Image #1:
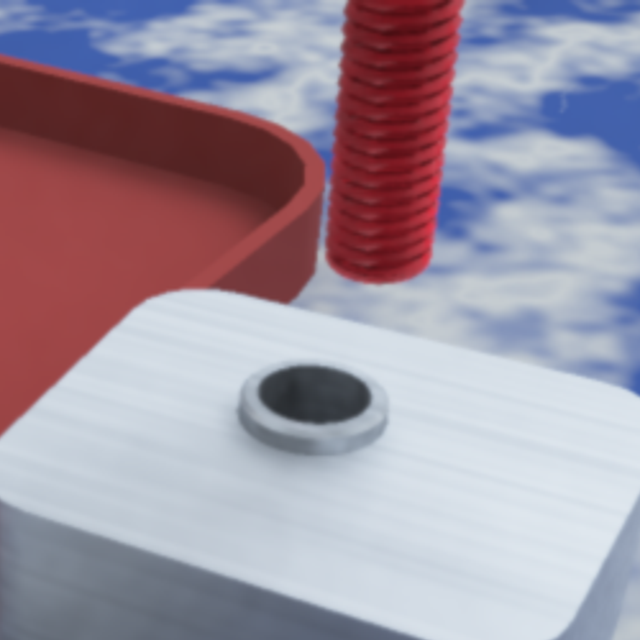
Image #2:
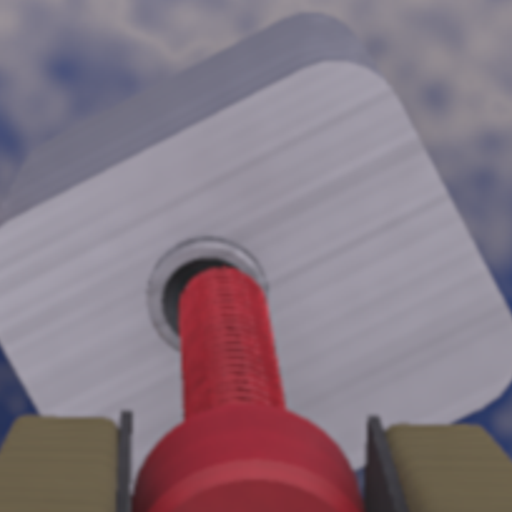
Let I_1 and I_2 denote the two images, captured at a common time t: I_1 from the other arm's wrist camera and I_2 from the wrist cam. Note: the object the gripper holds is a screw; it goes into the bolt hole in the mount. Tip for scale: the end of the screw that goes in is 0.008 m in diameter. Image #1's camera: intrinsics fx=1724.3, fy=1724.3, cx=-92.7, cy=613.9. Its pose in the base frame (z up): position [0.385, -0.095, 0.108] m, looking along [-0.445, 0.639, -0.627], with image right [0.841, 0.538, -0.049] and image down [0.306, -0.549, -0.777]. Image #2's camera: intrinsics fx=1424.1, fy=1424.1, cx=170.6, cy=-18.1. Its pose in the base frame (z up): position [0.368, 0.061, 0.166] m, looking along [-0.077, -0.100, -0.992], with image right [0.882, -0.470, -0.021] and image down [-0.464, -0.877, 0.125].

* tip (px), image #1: (377, 259)
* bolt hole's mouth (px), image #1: (314, 393)
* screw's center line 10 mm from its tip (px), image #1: (389, 136)
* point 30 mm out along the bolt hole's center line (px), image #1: (357, 17)
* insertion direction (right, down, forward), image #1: [0.05, 0.78, 0.63]
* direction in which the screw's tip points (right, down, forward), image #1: [0.09, 0.74, 0.67]
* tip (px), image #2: (223, 308)
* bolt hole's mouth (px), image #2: (207, 302)
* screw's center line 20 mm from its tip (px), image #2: (235, 421)
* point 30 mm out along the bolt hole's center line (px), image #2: (209, 441)
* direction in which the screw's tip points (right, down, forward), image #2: [-0.01, -0.19, 0.98]
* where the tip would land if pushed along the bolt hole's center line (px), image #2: (221, 266)
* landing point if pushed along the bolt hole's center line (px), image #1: (359, 387)
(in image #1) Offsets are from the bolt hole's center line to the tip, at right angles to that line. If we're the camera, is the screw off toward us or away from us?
away from us
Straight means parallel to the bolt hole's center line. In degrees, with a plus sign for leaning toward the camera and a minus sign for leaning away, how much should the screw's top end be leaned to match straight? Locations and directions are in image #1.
-4°
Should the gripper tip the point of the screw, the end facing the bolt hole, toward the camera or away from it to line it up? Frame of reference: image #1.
Toward the camera
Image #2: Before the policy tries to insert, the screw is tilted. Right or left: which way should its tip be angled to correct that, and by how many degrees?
Right, 2 degrees
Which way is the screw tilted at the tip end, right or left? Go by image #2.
Left
